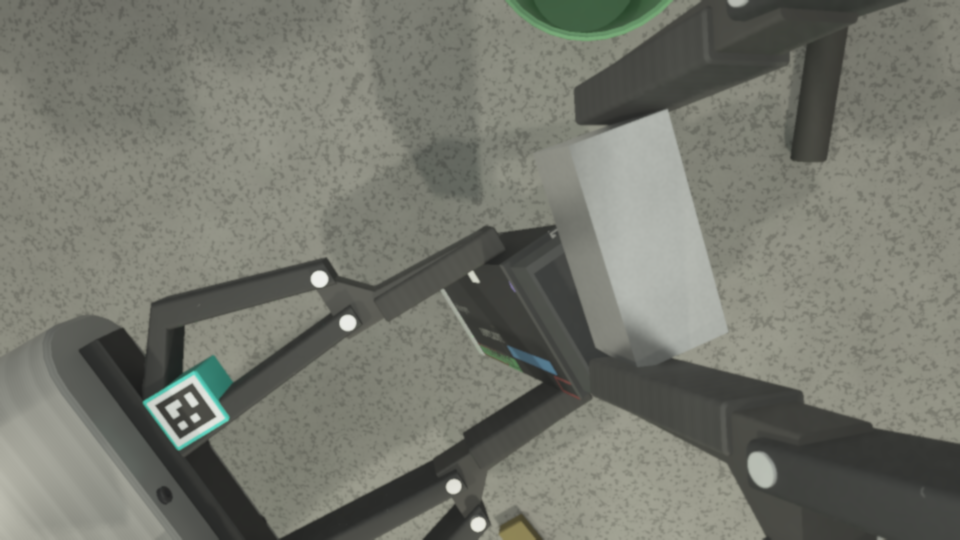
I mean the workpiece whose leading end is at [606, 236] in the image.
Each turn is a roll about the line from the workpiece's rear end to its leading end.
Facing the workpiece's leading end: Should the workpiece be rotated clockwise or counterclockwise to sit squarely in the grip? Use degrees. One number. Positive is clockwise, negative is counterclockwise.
-18
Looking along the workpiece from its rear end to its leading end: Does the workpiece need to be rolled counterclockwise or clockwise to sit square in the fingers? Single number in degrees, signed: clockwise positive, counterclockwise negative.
+18
